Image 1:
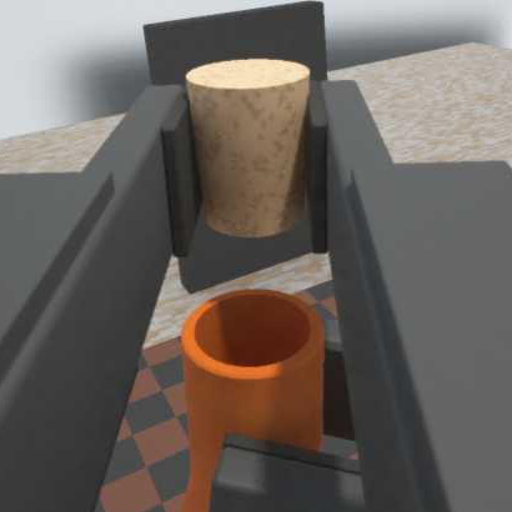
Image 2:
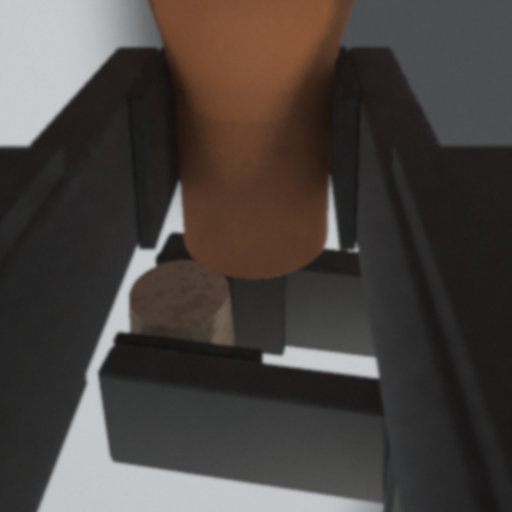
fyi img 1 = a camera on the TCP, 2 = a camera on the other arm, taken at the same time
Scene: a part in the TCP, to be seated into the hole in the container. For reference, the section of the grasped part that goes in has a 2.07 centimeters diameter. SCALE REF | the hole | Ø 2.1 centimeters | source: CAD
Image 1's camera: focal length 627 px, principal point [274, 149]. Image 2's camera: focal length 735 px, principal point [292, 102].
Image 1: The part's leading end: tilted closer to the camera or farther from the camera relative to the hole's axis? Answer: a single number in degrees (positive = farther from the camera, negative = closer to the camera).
0
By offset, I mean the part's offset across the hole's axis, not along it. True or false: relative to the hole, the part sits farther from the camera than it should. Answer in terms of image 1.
True
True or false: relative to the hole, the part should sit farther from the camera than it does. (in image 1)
False
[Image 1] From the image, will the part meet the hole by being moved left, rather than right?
Yes
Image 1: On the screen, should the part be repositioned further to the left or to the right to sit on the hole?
It should be repositioned further to the left.
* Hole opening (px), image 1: [252, 327]
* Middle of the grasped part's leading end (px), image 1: [254, 213]
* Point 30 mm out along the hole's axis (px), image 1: [247, 174]
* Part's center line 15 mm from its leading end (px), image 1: [251, 141]
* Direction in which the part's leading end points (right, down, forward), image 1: [0.03, 0.94, 0.35]
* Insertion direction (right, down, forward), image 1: [0.01, 0.93, 0.36]
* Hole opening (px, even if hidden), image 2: [256, 233]
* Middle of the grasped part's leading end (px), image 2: [179, 291]
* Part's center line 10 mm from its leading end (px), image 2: [182, 331]
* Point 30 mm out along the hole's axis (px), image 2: [258, 359]
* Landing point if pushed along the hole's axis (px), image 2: [174, 226]
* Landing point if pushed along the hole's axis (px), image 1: [256, 281]
